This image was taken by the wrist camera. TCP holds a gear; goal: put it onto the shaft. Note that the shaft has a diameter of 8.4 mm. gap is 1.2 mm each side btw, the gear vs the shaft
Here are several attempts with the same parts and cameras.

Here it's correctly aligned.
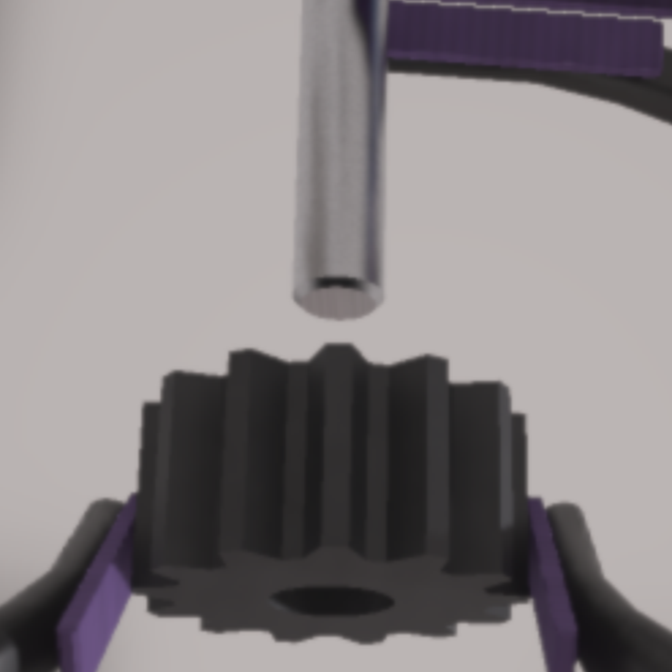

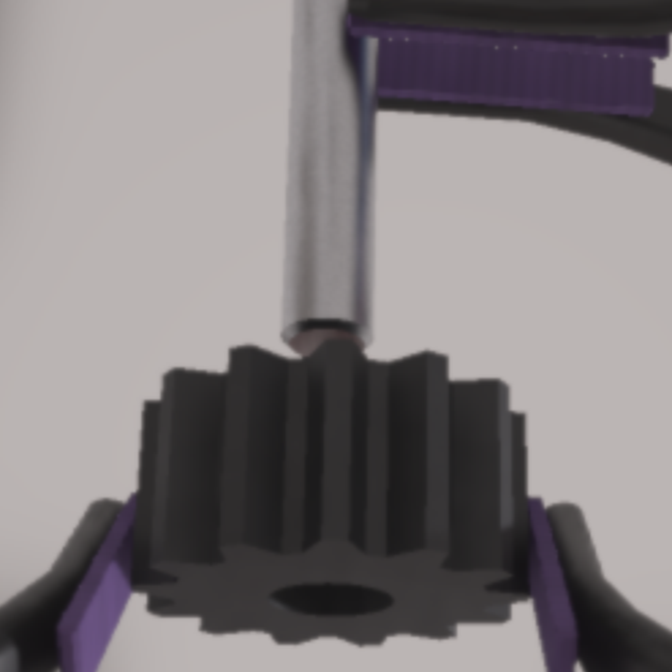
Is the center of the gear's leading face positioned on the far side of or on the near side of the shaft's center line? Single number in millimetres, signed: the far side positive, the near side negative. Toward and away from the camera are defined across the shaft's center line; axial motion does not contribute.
-0.3
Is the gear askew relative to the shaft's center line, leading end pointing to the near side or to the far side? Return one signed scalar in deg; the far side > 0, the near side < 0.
0.6
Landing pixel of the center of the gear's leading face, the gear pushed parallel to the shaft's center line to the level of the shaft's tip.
(337, 344)
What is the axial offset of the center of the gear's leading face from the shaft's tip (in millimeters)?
7.3

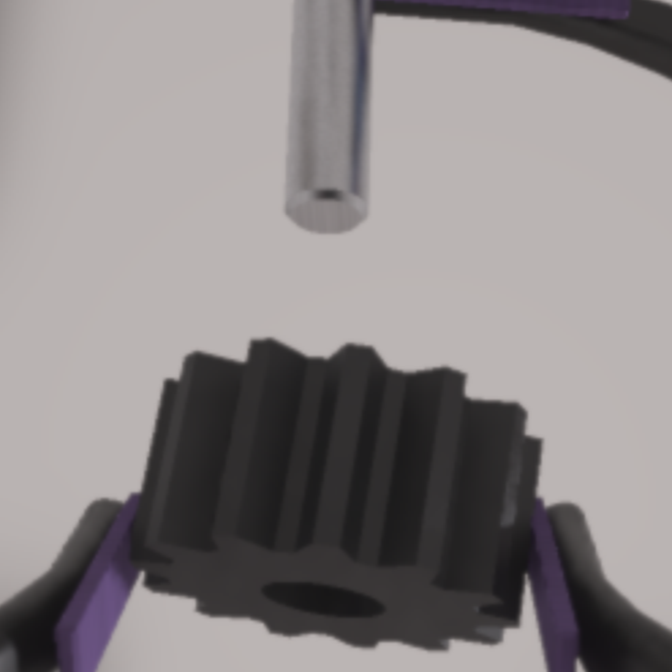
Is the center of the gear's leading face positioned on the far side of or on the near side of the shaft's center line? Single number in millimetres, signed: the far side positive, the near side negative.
-8.1
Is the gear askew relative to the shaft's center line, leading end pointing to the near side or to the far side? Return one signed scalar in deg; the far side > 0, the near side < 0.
-0.7
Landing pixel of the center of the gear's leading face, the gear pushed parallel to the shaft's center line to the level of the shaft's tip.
(360, 175)
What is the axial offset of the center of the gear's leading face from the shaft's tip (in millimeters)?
24.7

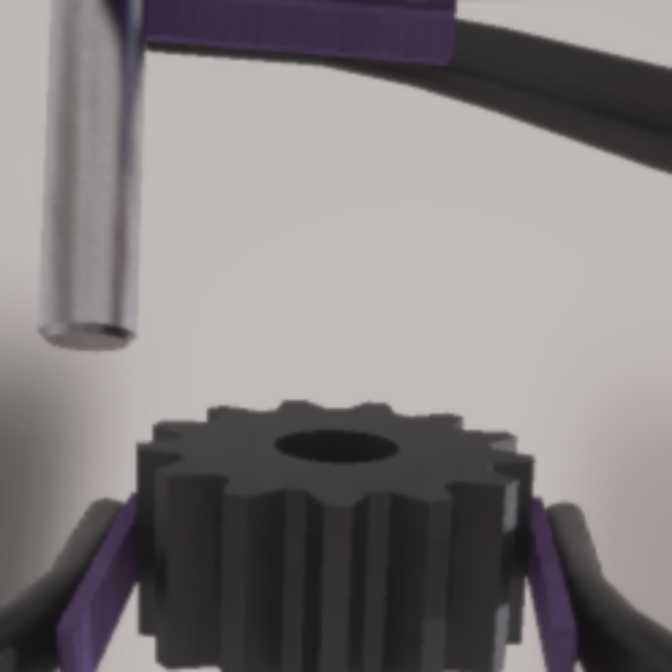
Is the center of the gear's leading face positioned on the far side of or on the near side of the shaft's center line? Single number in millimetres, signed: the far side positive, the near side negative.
-3.4
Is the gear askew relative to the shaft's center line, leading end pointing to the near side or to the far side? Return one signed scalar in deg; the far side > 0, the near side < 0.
-24.8
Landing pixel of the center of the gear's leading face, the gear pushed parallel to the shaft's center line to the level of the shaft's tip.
(338, 343)
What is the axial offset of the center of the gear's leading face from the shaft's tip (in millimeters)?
9.0

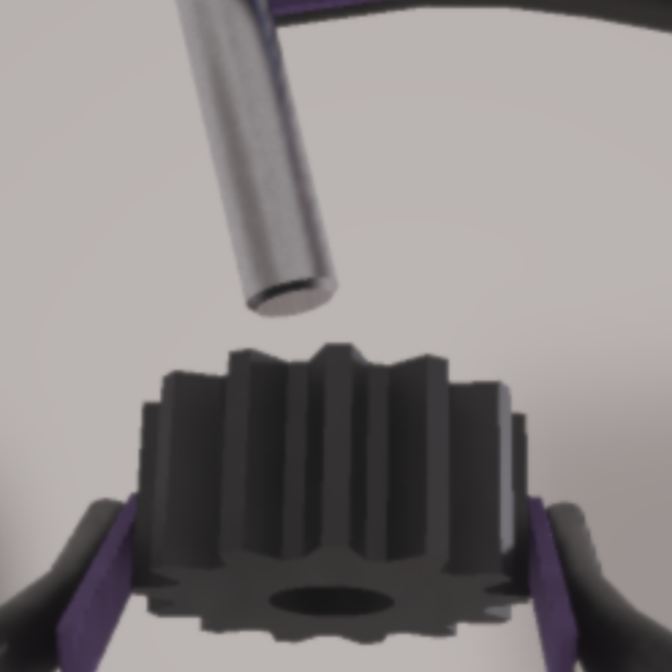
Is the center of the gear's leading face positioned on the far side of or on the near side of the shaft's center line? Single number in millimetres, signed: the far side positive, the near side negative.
1.8
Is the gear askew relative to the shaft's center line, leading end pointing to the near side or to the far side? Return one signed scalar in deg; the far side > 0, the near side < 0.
9.1
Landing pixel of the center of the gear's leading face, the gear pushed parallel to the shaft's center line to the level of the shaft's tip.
(308, 306)
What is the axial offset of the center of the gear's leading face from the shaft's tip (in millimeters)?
10.7

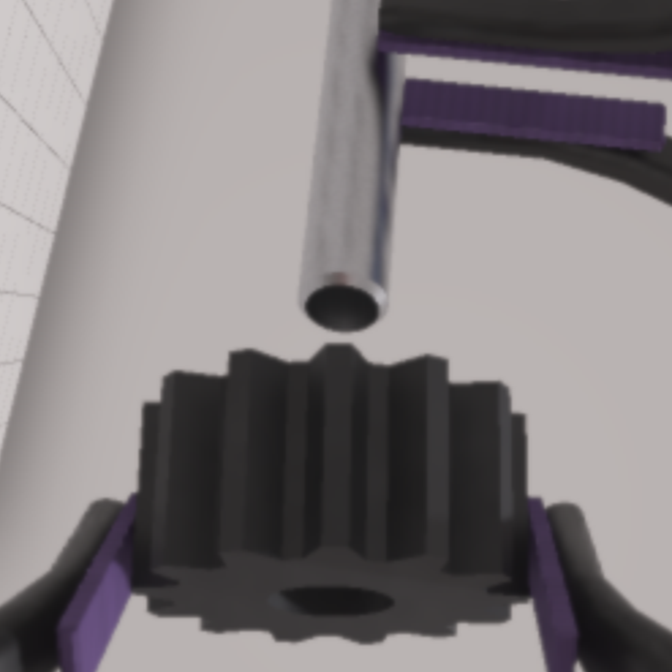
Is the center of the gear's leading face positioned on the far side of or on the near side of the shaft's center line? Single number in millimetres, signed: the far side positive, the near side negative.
1.4
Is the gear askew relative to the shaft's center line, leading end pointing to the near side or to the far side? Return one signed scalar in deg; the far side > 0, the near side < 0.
-14.3
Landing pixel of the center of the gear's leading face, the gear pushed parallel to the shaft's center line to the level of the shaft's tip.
(344, 319)
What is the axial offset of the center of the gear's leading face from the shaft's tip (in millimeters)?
11.5

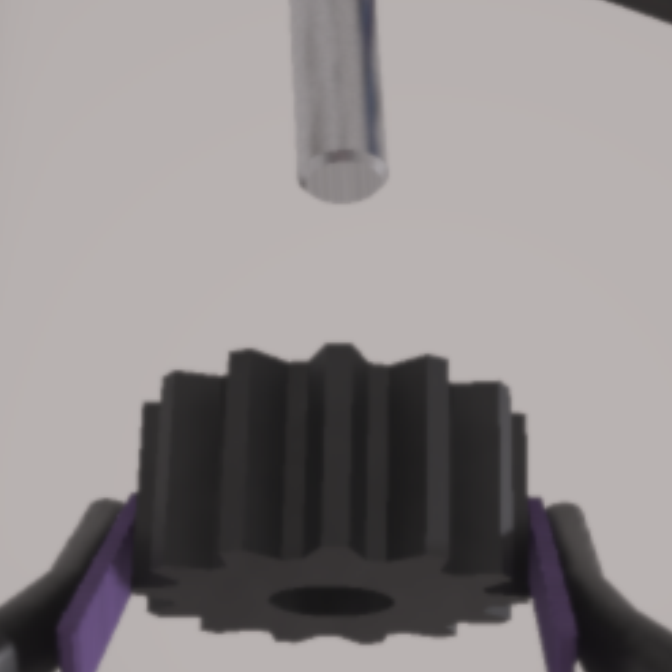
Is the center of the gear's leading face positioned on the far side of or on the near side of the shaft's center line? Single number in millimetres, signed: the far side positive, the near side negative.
3.3
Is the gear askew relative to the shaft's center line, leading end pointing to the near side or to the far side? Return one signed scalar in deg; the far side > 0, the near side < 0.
-3.2
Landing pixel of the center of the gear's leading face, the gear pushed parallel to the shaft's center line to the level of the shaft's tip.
(323, 204)
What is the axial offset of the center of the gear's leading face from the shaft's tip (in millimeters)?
22.2

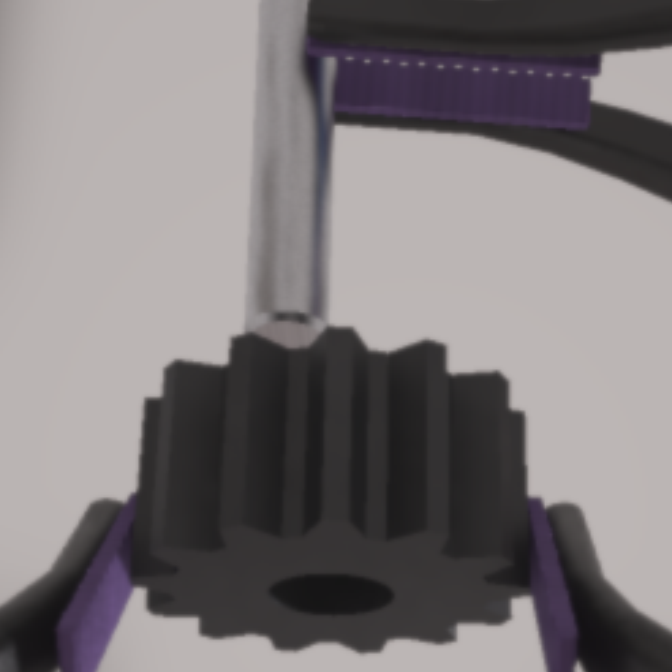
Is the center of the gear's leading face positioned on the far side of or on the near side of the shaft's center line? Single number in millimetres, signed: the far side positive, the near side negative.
-11.3
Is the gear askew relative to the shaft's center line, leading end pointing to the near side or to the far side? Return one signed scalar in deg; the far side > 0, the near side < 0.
3.4
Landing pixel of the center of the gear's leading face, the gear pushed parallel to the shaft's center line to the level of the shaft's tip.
(338, 285)
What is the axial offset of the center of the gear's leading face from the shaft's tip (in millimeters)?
13.4
